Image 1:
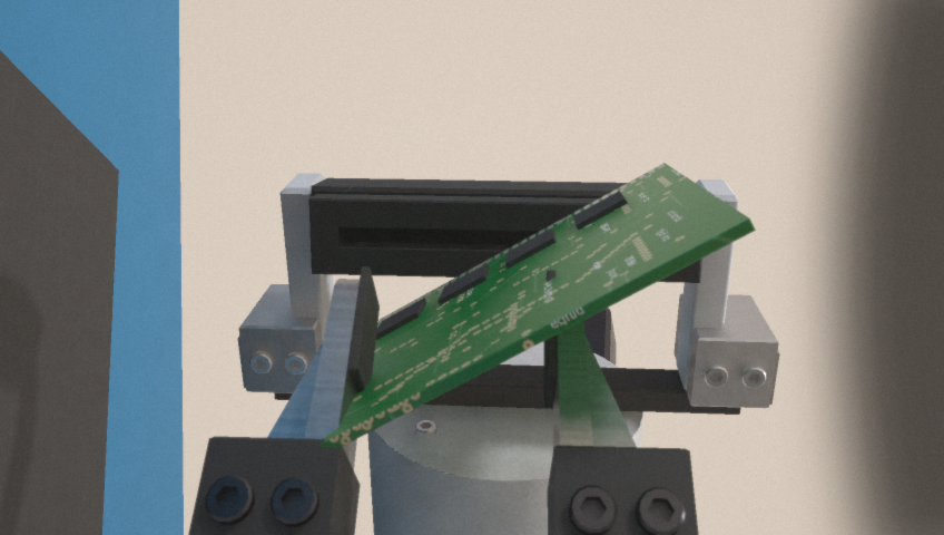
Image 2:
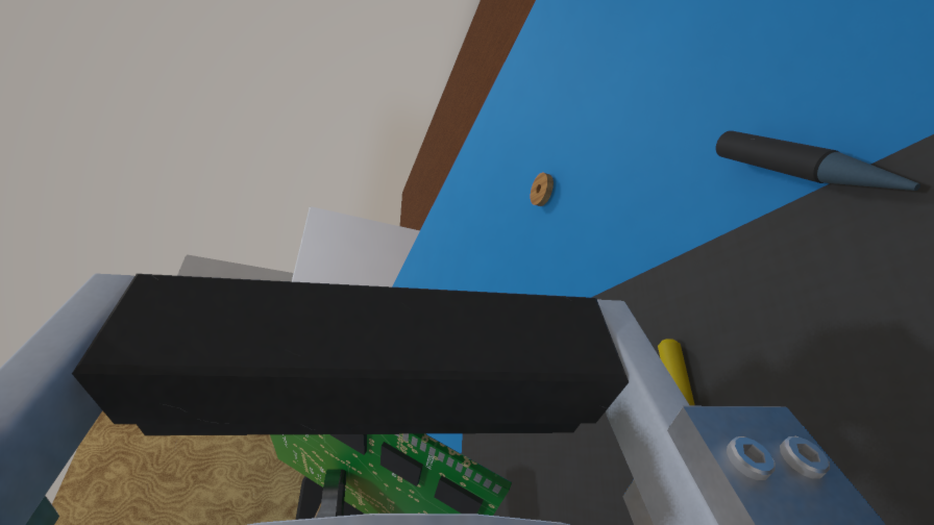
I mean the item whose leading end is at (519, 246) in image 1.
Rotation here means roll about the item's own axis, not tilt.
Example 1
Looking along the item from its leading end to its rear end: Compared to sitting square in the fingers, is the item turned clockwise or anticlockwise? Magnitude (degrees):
30 deg clockwise
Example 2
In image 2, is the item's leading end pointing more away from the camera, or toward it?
Toward
